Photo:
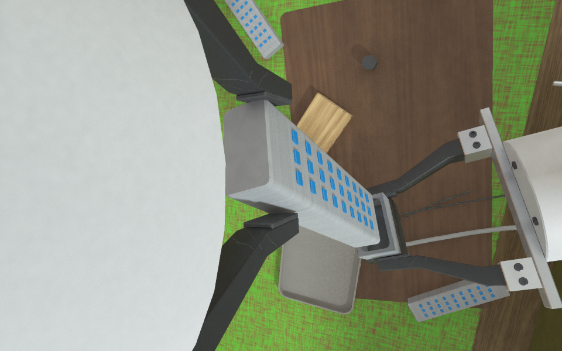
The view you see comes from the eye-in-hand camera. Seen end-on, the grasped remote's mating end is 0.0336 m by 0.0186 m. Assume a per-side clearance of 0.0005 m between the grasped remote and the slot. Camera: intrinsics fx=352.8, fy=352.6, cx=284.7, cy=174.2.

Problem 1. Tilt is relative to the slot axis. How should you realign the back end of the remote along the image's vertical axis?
Tilt it down

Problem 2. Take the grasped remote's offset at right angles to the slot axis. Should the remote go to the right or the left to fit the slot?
It should go to the right.

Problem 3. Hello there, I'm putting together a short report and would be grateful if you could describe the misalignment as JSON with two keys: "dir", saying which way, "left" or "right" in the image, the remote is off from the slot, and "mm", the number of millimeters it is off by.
{"dir": "left", "mm": 2.3}

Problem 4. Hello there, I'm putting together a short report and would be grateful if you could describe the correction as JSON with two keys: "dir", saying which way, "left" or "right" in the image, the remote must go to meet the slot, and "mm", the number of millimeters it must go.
{"dir": "right", "mm": 2.3}

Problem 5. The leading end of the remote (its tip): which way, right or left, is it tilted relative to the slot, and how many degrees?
Right, 2.9°

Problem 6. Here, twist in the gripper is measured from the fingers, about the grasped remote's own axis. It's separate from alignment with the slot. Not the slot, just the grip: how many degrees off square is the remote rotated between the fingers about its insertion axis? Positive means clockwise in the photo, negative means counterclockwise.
-13.6°

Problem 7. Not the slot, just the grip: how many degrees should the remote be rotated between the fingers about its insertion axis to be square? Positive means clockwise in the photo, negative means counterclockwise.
13.6°

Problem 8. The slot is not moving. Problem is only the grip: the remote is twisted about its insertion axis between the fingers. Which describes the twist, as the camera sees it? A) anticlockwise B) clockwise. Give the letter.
A
